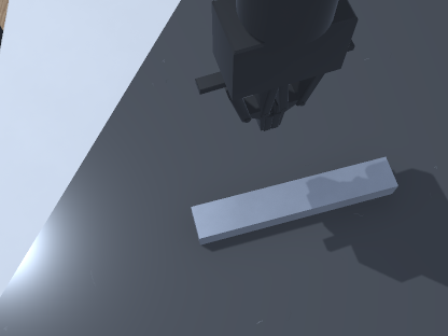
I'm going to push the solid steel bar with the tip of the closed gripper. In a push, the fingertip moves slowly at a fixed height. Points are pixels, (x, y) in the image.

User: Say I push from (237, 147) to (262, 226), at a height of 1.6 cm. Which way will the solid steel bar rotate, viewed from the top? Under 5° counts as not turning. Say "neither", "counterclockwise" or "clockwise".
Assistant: counterclockwise

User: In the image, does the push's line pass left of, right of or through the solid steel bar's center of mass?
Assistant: Left of it
